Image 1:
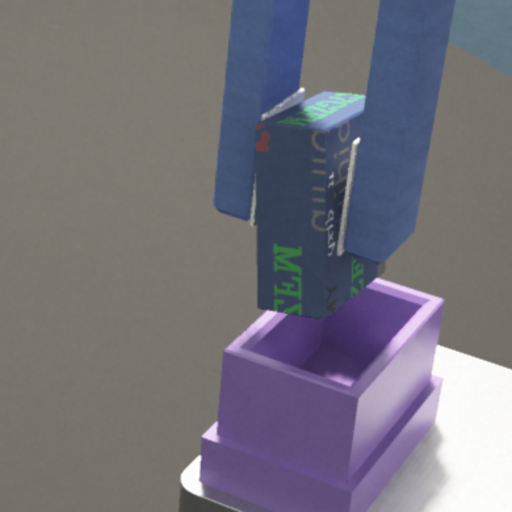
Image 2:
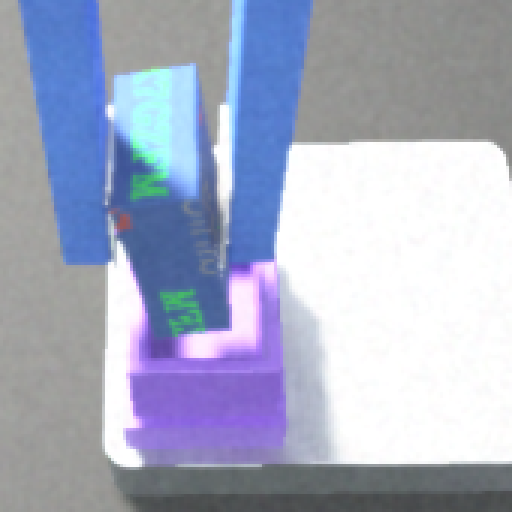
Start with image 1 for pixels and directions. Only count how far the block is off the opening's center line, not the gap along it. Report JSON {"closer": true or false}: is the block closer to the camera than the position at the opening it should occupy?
{"closer": true}
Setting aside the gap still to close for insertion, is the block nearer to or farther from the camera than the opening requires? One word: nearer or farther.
nearer
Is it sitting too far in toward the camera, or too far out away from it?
Too far in toward the camera
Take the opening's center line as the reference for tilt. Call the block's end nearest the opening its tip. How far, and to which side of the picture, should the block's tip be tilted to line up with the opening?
6.3° to the left
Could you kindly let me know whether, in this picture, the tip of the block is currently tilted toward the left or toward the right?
The tip is tilted toward the right.
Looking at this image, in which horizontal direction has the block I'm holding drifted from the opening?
To the left.
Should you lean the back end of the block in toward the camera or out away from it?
toward
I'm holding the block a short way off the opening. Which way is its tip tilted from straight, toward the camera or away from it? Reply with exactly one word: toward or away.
toward
